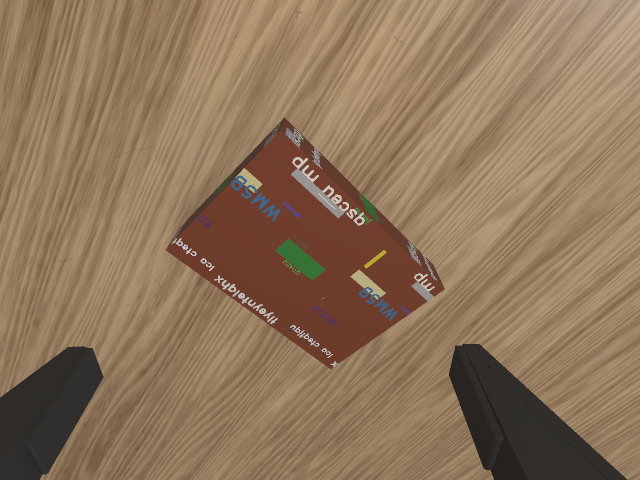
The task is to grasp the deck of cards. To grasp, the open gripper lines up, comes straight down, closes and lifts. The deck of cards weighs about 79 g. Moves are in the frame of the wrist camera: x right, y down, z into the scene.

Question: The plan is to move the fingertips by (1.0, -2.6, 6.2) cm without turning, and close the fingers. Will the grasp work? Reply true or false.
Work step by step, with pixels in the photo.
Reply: Open fingertips: (208, 253) and (427, 252)
Their height above the table: 0.6 cm
Way in: a finger hits the deck of cards at (201, 275).
Answer: false
